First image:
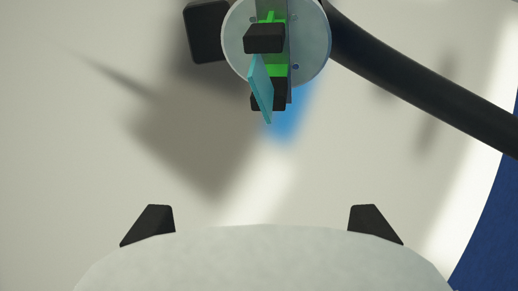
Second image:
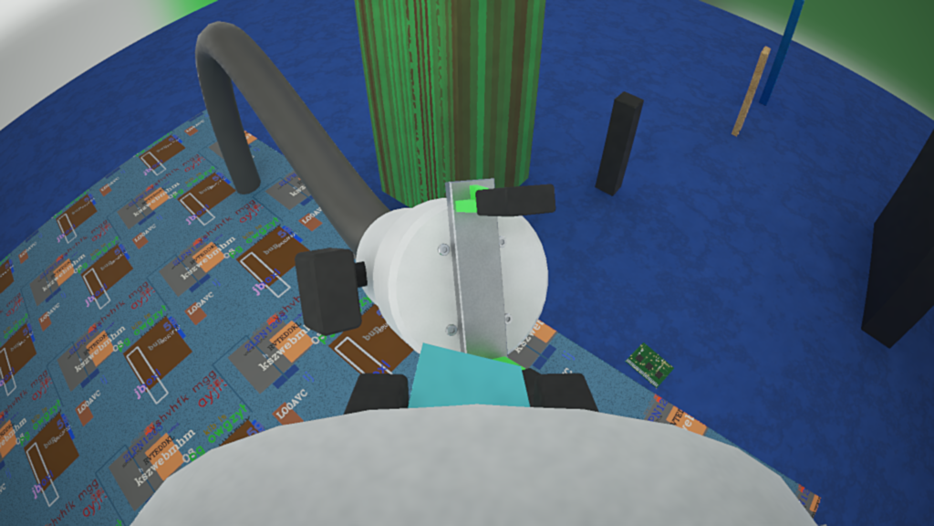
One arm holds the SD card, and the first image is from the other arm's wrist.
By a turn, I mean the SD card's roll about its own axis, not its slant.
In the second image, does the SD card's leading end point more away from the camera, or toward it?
Away
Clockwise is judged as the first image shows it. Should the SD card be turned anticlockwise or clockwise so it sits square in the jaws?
Clockwise
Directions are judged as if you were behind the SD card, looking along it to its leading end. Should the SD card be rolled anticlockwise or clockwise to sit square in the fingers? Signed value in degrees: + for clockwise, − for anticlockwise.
-15
